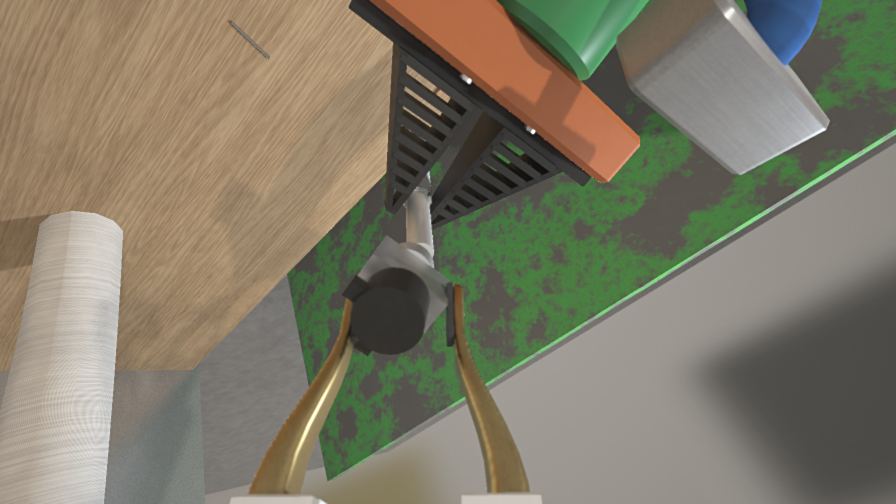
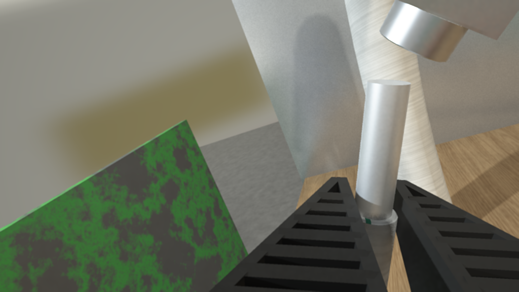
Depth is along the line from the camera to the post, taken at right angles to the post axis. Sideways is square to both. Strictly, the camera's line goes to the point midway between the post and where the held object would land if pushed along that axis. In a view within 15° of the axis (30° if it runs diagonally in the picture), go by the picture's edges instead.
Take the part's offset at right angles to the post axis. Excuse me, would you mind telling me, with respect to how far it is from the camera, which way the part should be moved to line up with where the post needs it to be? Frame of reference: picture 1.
Farther from the camera

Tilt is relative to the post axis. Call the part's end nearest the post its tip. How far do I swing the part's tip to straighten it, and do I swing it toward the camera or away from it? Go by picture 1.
23°, toward the camera

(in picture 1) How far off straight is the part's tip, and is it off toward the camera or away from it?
23°, away from the camera

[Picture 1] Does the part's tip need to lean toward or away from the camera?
It needs to lean toward the camera.

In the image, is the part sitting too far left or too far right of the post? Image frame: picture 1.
Left

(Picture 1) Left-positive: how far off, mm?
4.3 mm

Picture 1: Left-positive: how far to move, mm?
-4.3 mm

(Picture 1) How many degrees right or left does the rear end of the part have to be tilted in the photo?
8° right.

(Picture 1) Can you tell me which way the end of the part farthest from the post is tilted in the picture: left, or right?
Left

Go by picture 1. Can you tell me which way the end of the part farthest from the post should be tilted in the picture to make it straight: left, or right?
Right
